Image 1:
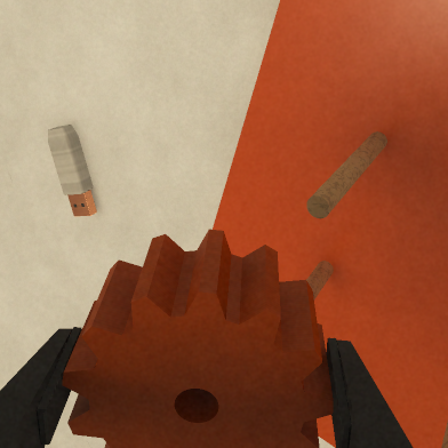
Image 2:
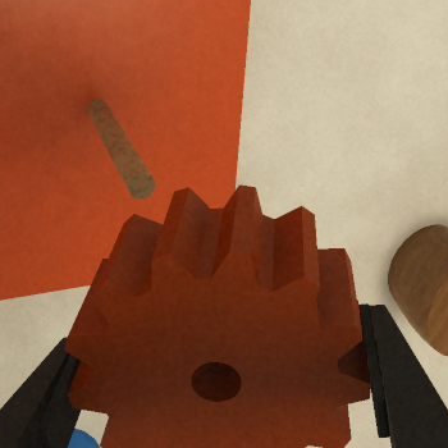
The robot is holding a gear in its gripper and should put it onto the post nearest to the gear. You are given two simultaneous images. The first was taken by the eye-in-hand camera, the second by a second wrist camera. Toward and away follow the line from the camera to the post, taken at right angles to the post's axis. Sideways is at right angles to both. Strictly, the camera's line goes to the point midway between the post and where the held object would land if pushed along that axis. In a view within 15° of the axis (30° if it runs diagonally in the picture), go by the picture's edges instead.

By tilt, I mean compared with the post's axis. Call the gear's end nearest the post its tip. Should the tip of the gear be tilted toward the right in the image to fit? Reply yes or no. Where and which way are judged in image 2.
no

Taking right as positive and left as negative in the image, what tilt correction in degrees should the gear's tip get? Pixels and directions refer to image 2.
-25°

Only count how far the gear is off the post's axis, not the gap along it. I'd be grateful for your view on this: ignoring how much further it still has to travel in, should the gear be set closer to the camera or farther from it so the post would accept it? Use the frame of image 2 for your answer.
farther

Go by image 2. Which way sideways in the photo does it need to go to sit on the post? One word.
left
